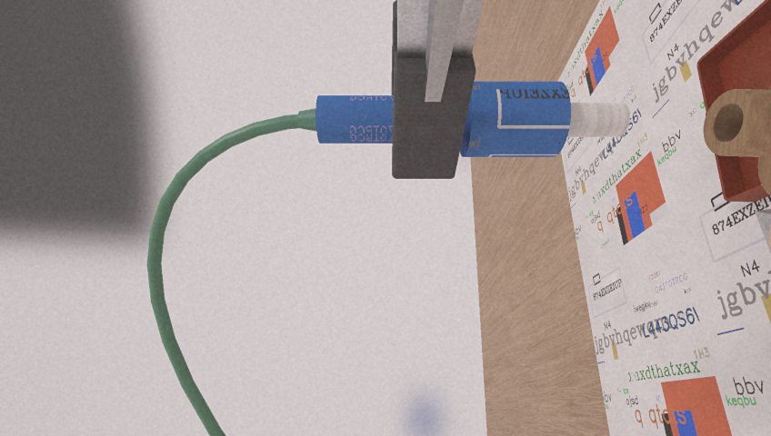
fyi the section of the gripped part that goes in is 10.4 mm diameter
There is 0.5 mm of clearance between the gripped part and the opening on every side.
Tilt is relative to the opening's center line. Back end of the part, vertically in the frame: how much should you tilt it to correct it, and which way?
2°, up

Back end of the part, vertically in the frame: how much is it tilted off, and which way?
2°, down

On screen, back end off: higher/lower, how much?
Lower, 2°

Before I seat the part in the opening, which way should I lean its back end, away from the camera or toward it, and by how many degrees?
Away from the camera, by 2 degrees.
